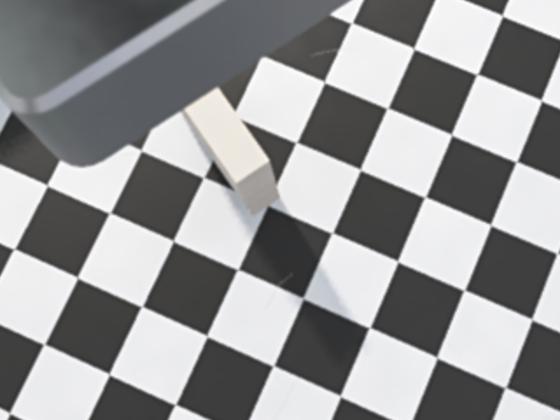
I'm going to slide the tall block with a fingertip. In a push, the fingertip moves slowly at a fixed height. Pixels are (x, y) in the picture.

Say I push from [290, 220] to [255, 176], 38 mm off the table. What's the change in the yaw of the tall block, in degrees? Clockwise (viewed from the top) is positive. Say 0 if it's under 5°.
0
